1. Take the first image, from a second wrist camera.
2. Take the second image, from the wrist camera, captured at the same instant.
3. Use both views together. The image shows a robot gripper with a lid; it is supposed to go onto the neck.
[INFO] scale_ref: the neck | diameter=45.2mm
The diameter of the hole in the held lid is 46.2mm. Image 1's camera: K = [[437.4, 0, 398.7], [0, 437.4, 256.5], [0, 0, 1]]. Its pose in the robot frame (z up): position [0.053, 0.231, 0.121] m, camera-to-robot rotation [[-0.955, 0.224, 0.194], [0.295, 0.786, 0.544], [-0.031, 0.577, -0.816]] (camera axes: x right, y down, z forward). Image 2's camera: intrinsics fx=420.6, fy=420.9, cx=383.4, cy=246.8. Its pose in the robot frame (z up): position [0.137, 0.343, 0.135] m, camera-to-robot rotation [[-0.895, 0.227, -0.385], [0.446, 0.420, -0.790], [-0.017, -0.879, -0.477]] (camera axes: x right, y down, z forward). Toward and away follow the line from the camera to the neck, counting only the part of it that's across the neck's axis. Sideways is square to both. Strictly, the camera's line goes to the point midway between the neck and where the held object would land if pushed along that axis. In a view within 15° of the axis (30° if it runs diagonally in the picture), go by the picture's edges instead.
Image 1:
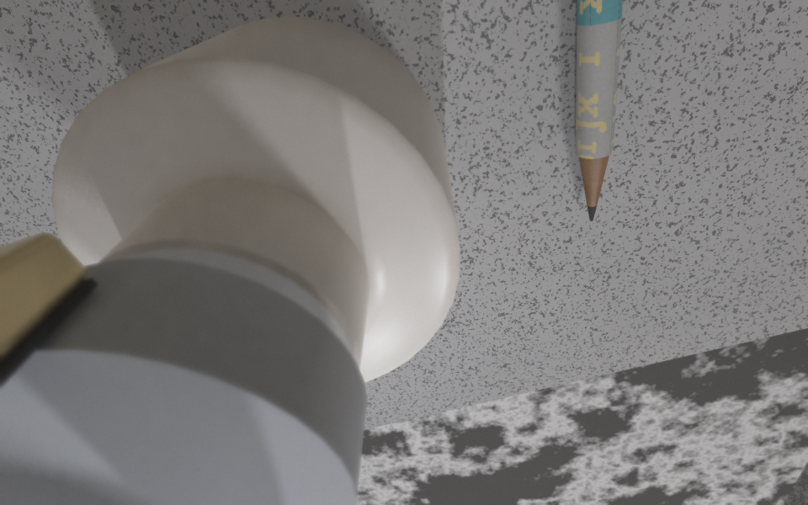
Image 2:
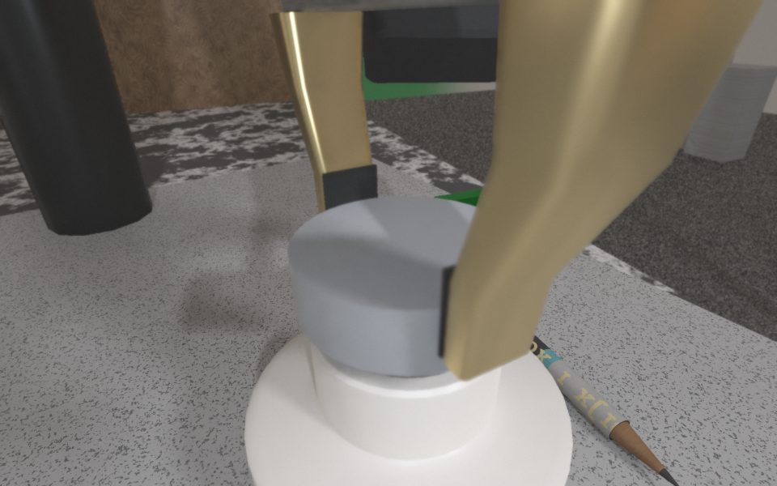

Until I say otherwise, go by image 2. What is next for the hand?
It's lined up and straight, so slide it straight on.
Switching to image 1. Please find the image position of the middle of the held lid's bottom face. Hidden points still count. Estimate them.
(203, 390)
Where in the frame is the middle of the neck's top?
(220, 359)
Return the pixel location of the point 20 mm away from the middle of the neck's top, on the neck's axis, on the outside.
(161, 483)
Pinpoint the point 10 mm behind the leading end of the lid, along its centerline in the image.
(173, 453)
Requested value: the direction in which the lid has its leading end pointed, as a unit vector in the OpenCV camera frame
[0.03, -0.58, 0.82]
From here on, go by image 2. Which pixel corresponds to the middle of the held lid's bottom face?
(405, 296)
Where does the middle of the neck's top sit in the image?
(406, 319)
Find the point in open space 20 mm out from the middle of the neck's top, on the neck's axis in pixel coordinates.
(407, 243)
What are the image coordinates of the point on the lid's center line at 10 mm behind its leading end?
(405, 258)
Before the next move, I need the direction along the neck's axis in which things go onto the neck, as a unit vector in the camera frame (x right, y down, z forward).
[0.02, 0.88, 0.48]
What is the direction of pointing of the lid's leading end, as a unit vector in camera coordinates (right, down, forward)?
[0.02, 0.88, 0.48]
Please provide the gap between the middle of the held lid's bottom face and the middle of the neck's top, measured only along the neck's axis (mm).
6.3 mm
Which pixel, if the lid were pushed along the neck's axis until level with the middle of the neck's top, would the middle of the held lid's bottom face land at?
(405, 318)
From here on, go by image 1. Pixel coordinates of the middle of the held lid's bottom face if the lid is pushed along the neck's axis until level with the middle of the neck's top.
(218, 358)
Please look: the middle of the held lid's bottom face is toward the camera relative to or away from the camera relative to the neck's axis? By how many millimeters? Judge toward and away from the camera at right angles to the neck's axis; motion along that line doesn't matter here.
toward, 0.1 mm
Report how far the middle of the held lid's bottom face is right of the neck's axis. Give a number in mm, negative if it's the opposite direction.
-0.3
